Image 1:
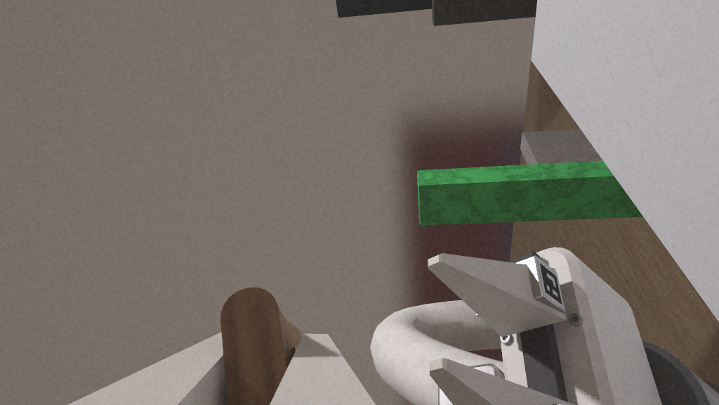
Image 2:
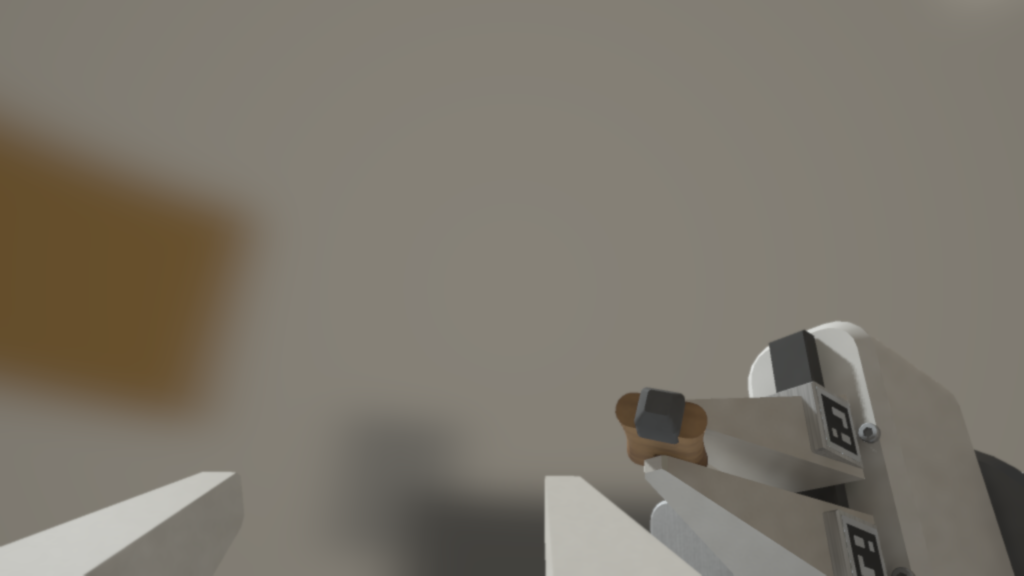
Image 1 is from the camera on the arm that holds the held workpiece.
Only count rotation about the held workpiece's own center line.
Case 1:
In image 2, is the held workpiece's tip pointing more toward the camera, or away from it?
Toward
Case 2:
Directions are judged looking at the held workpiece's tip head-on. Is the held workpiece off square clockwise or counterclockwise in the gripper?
Clockwise
